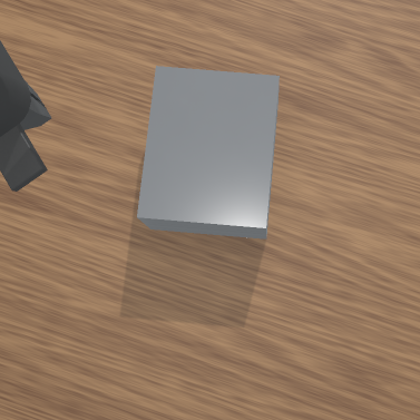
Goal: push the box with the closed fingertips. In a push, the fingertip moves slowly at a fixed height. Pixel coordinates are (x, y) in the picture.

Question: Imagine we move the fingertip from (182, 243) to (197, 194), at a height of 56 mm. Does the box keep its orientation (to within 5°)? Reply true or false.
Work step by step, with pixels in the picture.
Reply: In the picture, it goes mostly up.
The center of mass is at (212, 155). Projected to the push's height, it's at (210, 147).
The push's line passes through the center of mass.
Pushing up, through the center of mass, slides it with almost no turn.
Answer: true
